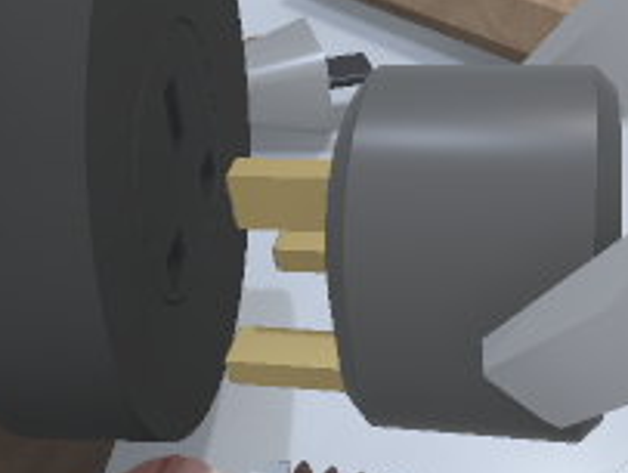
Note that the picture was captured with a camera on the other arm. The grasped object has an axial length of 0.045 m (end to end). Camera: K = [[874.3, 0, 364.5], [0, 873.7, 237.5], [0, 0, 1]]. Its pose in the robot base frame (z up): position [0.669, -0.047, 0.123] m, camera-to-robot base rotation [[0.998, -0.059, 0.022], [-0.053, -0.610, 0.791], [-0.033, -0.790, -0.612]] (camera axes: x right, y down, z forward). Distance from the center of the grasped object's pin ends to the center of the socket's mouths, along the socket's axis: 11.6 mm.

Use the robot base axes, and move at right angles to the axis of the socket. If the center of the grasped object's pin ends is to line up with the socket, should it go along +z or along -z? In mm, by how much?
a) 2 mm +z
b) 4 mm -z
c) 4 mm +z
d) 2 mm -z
a

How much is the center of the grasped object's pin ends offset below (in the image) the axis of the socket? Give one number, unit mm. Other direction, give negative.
11

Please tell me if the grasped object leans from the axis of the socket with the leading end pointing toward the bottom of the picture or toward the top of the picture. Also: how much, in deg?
1.3° up

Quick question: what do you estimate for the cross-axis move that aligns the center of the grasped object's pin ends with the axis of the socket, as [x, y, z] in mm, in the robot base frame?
[1.9, 16.5, 1.6]

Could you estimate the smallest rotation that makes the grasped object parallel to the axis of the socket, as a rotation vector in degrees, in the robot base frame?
[0, 4, 7]

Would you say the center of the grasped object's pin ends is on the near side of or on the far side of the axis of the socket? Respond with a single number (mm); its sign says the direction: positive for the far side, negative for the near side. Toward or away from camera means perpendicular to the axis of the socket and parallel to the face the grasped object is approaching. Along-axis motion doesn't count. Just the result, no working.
-13

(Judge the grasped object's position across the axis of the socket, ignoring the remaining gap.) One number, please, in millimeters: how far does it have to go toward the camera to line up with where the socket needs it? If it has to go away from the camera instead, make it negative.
-13 mm

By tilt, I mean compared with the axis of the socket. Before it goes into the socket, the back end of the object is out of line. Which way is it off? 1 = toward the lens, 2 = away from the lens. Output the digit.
1

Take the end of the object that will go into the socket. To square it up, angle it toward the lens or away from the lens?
Toward the lens

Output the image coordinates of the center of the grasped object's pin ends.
(244, 241)

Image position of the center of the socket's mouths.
(183, 160)

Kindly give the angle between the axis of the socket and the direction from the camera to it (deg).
74.4

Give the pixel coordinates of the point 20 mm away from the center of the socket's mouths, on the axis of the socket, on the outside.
(321, 161)

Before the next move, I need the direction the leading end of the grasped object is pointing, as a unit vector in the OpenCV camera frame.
[-0.98, -0.04, 0.20]

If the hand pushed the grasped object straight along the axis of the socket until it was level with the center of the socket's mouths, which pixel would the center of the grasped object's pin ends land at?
(156, 240)
